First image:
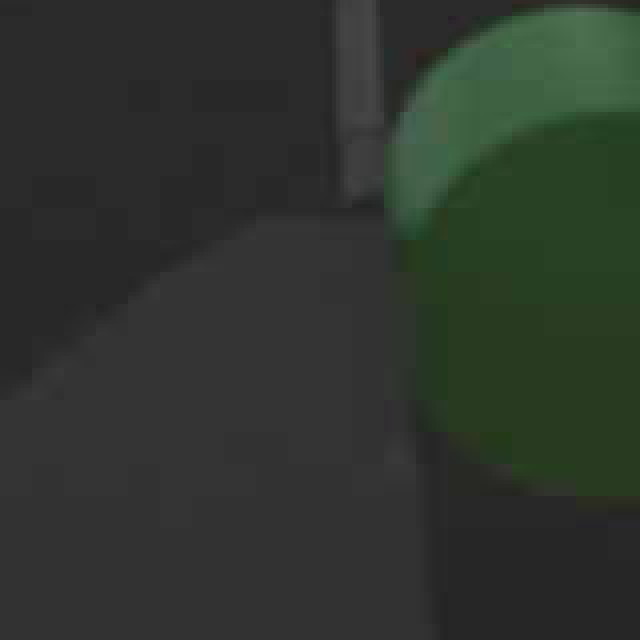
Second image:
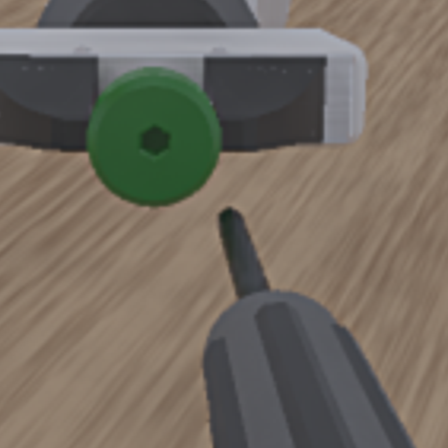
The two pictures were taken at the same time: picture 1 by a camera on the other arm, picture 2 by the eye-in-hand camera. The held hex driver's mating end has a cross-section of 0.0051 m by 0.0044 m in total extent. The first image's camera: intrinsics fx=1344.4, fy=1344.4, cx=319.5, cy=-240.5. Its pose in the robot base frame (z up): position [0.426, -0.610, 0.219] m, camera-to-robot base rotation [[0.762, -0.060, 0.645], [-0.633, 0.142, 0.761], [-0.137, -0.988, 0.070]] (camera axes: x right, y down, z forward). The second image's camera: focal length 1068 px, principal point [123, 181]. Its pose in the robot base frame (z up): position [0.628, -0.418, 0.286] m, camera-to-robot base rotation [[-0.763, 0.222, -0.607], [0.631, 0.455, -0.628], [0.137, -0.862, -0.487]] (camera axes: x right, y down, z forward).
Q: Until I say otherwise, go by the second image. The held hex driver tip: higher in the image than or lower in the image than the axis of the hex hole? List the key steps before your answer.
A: Leading end at [229, 219], hex hole at [154, 142]
Gap along the axis ≈ 12.5 mm
Pushed straight in, it lands at [223, 202]
Its miss has a component of 60.5 px toward the bottom of the picture
Scale that way ≈ 5.12 px/mm
Offset = 60.5 / 5.12 = 11.8 mm
Final answer: lower
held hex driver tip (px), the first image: [371, 216]
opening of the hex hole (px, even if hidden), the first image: [568, 164]
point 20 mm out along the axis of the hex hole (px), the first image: [528, 42]
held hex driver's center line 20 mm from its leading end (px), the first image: [365, 100]
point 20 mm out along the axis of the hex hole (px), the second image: [156, 163]
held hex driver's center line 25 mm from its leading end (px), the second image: [242, 259]
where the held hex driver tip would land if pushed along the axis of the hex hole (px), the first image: [375, 312]
